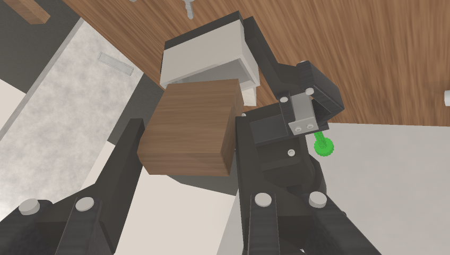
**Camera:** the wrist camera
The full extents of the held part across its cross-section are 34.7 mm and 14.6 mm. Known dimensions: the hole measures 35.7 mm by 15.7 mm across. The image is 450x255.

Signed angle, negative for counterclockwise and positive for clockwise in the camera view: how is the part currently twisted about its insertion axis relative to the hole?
11°
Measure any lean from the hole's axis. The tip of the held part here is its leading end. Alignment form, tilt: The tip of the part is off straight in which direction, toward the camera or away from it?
The tip is off straight by 10° away from the camera.
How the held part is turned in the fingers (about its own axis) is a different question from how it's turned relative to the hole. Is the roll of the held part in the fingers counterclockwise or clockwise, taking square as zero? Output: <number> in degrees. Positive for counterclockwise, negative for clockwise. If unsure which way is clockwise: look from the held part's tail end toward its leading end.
+13
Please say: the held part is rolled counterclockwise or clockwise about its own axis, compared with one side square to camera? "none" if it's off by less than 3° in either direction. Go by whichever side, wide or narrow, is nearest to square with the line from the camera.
counterclockwise
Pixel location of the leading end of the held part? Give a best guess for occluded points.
(206, 93)
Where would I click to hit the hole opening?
(210, 84)
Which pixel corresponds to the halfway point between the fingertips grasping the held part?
(190, 132)
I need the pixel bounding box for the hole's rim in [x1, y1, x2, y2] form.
[170, 62, 250, 103]
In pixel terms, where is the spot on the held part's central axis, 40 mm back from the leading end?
(183, 159)
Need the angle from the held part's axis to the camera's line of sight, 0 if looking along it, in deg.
42°
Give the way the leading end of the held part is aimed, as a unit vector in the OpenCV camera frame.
[0.18, -0.72, 0.67]
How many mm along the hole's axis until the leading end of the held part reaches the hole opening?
4.5 mm
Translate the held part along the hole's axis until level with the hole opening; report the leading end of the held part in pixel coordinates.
(206, 86)
